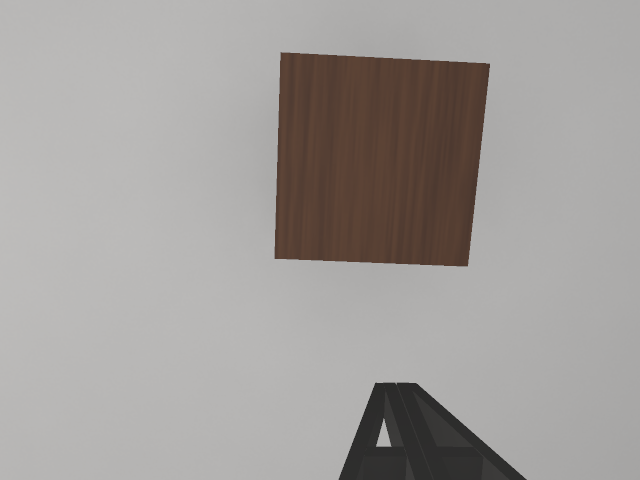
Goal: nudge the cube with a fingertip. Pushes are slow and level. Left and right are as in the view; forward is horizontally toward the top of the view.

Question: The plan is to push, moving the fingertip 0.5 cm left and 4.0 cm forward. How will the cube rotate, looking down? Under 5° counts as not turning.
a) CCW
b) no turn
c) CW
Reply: b

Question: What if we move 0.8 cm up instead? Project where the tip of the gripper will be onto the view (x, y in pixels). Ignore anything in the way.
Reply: (402, 417)

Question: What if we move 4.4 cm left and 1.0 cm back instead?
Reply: (182, 443)

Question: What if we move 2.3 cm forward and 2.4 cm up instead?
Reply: (428, 337)

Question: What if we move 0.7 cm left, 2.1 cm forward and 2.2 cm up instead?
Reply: (381, 347)
